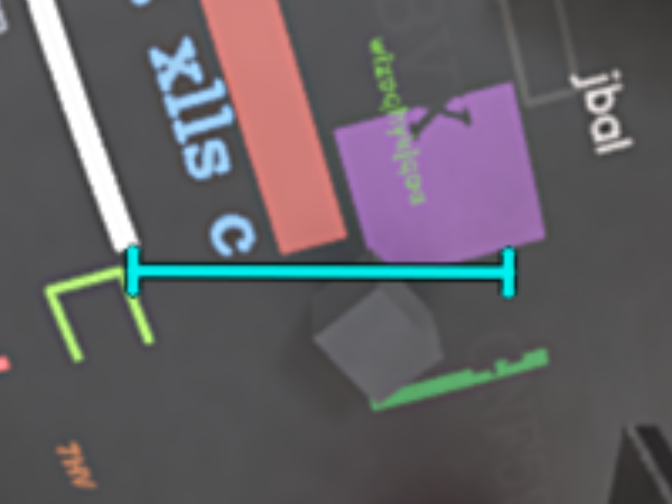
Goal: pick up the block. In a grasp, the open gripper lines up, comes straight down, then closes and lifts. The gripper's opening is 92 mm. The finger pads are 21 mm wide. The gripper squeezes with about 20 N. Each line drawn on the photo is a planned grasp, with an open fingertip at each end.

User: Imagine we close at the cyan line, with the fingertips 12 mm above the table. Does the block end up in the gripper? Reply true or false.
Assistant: false
